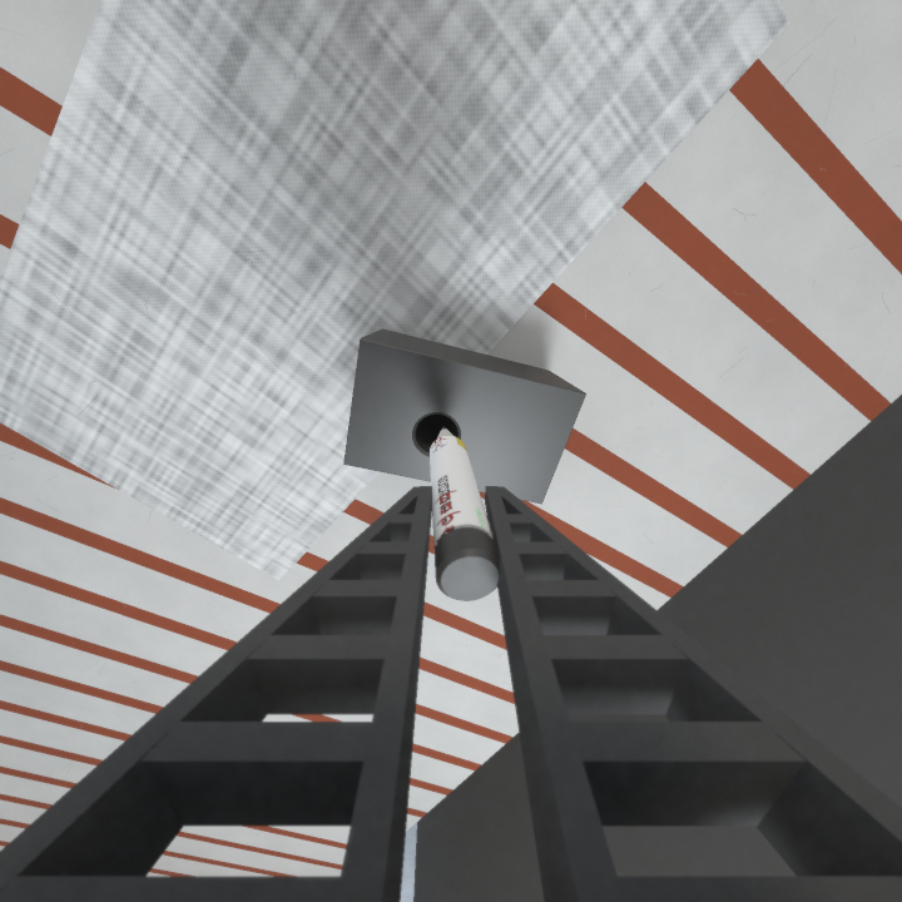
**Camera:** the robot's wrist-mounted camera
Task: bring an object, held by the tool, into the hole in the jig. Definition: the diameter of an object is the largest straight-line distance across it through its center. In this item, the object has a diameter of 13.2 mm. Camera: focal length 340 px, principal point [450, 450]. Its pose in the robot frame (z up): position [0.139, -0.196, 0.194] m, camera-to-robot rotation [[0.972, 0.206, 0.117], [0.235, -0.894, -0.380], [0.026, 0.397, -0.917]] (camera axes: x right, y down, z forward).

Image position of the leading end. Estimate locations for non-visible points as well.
[443, 427]
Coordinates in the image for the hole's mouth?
[436, 435]
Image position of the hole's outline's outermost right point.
[458, 436]
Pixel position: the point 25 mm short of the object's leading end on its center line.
[447, 451]
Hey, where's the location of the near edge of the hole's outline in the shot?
[436, 414]
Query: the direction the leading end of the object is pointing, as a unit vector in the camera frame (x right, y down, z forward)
[-0.08, -0.40, 0.91]
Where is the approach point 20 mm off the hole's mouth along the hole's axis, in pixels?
[436, 454]
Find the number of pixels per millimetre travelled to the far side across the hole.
2.1
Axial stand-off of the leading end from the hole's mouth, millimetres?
1.4 mm
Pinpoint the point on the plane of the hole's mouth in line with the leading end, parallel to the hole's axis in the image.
[443, 426]
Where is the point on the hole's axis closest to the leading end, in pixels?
[436, 436]
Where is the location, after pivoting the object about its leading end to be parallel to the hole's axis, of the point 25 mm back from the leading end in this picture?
[444, 451]
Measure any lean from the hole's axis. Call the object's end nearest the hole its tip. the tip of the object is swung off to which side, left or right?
left
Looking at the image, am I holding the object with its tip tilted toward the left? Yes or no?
Yes
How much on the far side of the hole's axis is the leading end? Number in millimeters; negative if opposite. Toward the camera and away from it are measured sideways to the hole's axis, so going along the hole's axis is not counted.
-4.1
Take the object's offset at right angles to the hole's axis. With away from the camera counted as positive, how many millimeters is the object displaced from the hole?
-4.1 mm
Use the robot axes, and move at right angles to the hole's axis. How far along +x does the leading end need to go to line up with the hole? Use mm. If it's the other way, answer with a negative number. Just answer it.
-2.0
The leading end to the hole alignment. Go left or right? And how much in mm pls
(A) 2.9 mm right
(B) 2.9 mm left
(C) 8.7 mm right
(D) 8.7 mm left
B
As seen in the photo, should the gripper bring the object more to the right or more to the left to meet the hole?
It should bring it more to the left.
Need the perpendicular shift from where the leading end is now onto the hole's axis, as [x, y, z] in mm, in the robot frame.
[-2.0, -4.7, 0.0]
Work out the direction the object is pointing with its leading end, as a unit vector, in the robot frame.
[-0.05, -0.01, -1.00]
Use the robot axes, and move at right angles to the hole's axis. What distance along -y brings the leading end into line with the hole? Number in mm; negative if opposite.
4.7
